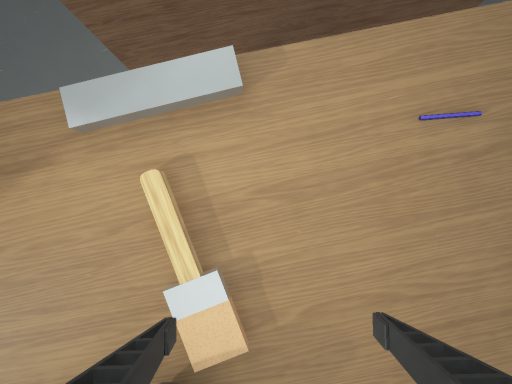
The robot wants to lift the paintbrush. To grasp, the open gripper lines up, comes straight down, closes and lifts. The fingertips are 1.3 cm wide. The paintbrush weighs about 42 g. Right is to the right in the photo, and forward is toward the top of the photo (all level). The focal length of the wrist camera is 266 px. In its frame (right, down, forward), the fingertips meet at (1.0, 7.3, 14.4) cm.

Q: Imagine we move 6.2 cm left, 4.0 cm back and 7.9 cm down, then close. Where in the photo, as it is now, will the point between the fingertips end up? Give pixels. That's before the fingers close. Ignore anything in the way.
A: (193, 327)

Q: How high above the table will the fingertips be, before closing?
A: 0.8 cm

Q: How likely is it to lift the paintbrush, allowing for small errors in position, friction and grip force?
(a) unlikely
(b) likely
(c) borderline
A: b
